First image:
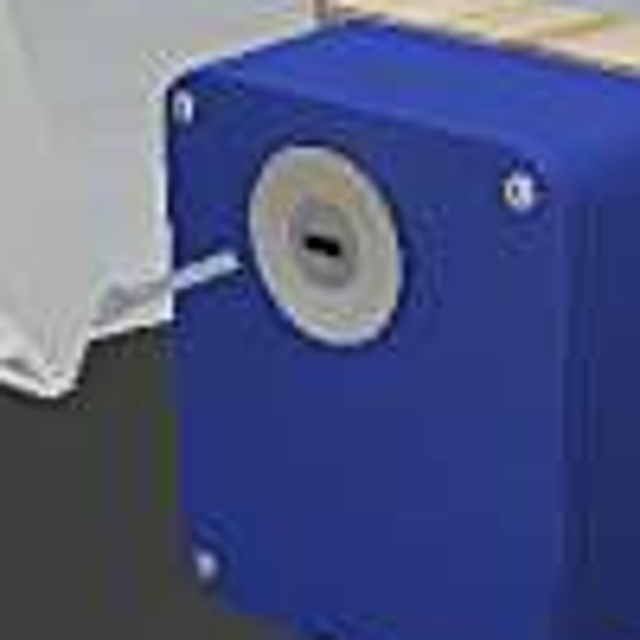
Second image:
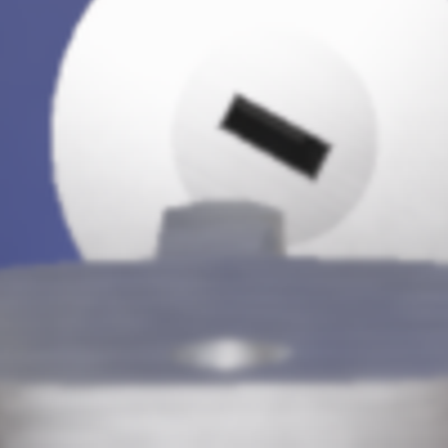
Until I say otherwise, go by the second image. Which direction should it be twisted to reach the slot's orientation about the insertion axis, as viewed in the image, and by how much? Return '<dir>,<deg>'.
clockwise,29
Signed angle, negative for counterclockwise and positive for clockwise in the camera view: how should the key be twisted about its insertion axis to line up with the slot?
29°
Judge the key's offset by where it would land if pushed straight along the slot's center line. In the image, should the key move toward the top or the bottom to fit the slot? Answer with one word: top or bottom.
top
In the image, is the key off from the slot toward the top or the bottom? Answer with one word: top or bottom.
bottom
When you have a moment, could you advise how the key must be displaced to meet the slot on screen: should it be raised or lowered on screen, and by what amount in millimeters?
Raised, 2 mm
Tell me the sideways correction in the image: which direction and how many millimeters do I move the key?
Right, 3 mm
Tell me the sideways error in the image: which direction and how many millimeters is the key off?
Left, 3 mm
